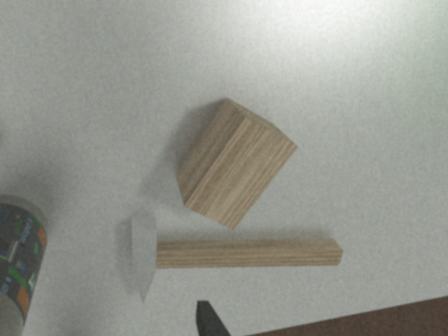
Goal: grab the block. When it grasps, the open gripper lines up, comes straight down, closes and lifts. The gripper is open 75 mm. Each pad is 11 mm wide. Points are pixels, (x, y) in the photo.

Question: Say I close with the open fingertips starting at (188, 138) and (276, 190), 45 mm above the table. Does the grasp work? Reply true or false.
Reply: true
